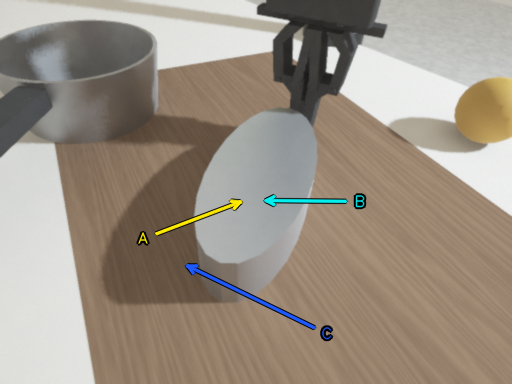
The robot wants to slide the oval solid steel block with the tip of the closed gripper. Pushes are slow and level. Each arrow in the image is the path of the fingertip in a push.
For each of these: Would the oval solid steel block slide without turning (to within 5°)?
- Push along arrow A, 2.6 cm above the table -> No
